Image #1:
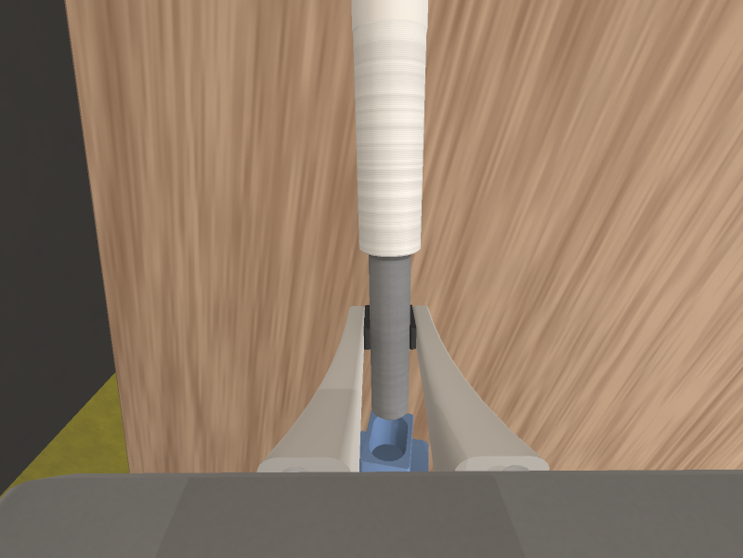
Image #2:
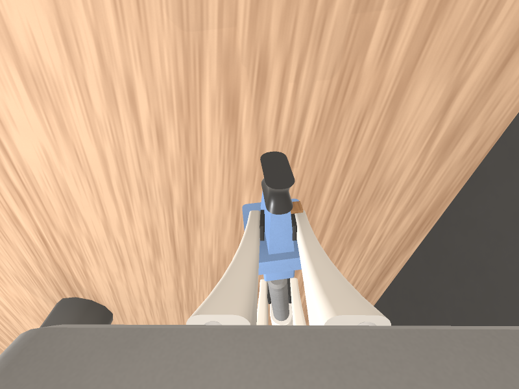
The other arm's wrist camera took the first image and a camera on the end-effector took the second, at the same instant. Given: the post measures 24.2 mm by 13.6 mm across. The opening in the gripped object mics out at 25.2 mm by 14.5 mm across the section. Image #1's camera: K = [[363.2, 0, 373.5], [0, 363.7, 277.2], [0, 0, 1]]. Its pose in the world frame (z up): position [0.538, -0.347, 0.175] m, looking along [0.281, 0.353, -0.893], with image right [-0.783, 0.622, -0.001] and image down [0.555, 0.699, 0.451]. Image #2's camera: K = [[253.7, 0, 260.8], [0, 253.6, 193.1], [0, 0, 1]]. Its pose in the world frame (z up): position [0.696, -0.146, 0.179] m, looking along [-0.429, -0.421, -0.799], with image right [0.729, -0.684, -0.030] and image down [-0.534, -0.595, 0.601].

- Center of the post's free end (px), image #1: [389, 402]
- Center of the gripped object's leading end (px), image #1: [389, 435]
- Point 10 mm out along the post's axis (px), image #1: [389, 422]
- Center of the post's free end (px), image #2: [276, 270]
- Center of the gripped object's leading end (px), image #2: [275, 259]
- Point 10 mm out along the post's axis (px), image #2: [275, 263]
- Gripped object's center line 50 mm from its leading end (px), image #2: [276, 204]
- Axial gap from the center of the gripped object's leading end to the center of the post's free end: 16.0 mm
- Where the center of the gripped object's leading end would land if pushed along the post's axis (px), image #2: [277, 271]
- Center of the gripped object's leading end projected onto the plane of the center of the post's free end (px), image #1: [388, 402]
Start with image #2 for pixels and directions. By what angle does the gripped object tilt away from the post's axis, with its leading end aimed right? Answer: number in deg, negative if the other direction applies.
-4
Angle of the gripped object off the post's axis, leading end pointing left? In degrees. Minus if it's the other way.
4
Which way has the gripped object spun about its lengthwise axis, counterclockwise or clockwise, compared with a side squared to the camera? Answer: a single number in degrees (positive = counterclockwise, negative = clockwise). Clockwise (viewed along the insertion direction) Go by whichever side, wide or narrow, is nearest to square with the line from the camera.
10
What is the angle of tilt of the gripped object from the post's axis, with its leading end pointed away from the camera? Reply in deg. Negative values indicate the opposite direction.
-1
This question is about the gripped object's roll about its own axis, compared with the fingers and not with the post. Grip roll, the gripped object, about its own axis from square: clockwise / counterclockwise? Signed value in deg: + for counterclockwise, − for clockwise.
8
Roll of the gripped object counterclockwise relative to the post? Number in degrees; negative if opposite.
8
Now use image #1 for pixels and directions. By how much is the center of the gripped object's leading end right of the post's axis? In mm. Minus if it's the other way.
-0.2
